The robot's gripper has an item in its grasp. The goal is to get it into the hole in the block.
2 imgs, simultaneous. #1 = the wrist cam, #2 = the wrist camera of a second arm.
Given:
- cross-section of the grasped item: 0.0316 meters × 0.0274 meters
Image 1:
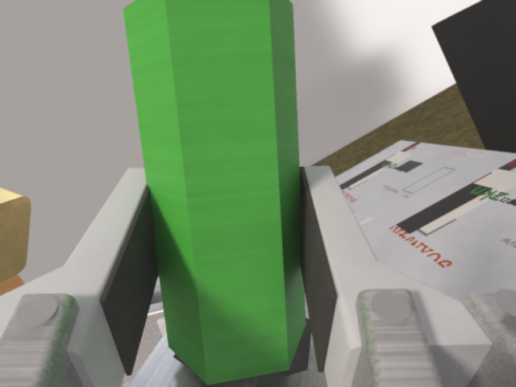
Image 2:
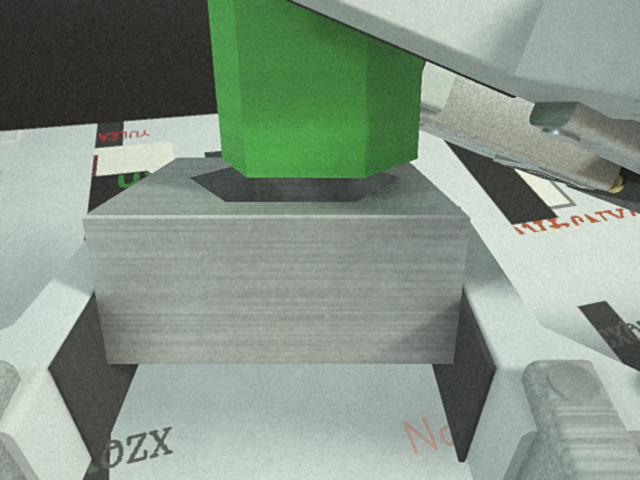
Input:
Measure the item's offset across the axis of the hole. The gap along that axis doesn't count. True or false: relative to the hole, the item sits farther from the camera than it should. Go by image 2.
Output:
False

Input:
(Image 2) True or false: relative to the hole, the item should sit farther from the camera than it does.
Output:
True

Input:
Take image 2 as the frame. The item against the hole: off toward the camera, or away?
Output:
toward the camera

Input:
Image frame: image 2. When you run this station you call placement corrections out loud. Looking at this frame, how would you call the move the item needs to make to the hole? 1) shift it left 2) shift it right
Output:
1
